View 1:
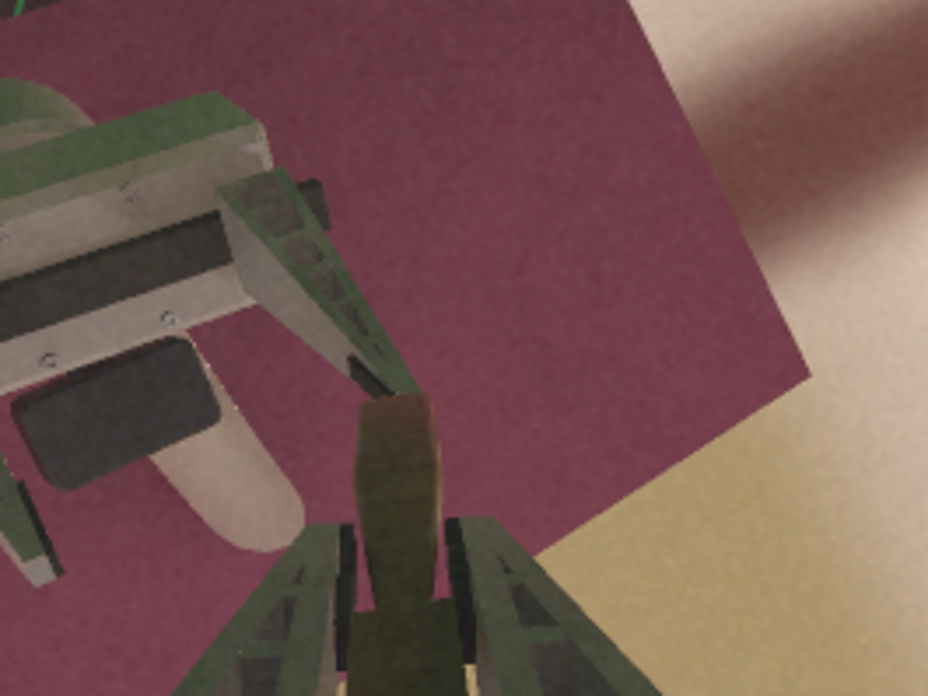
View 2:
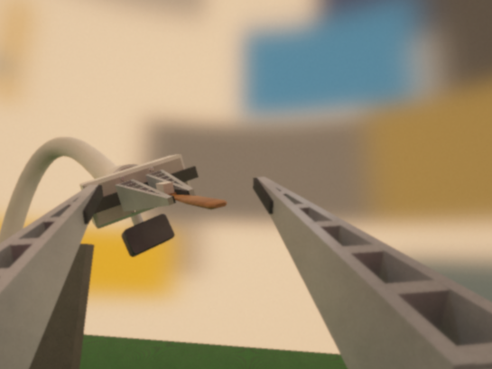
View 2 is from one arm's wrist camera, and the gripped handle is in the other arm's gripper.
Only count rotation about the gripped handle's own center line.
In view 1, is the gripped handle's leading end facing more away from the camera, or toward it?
away
